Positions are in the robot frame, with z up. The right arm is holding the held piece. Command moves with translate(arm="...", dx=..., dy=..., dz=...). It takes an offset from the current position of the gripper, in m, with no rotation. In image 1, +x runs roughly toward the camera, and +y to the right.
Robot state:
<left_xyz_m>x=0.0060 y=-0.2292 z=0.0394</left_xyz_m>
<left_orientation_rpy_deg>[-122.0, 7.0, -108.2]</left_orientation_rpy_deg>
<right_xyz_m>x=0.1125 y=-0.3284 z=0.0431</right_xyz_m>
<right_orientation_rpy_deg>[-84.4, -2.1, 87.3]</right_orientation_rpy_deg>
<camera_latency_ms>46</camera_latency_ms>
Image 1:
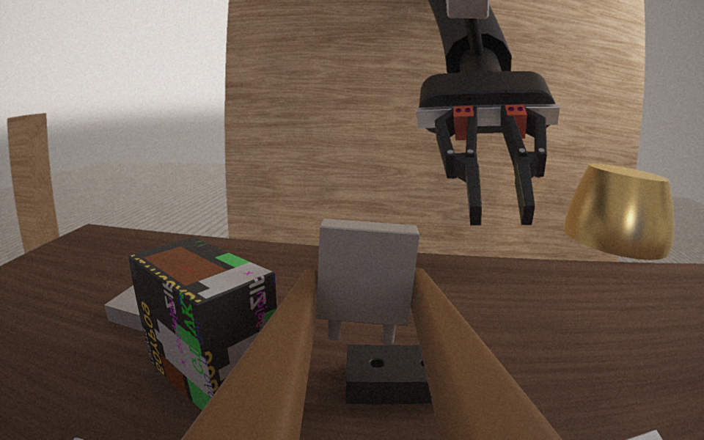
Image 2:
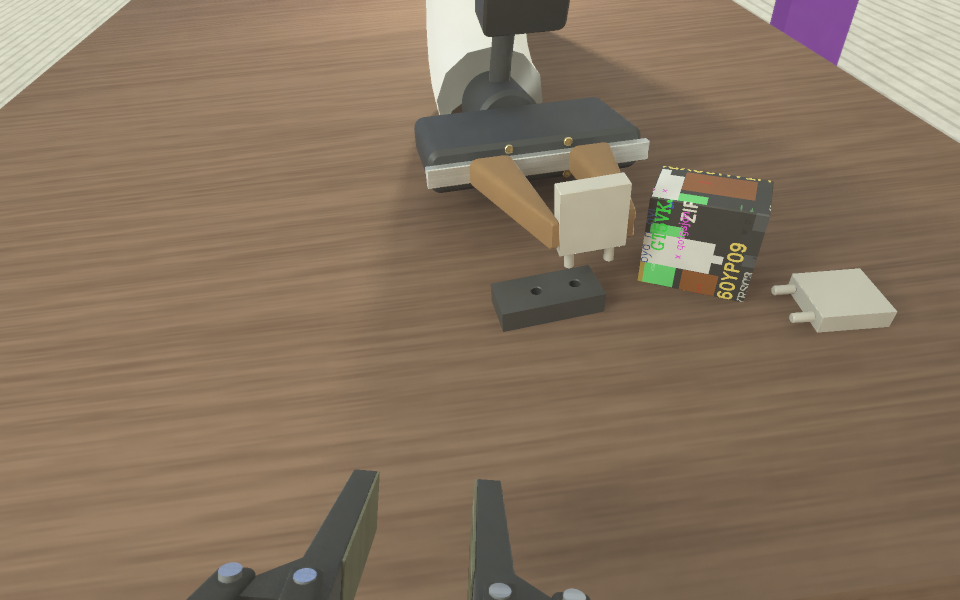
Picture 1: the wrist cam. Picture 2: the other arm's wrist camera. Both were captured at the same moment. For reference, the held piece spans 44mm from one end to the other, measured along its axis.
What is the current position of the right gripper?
x=0.1125 y=-0.3284 z=0.0431

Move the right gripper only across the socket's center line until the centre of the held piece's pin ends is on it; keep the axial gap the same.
translate(arm="right", dx=0.0002, dy=0.0164, dz=0.0000)
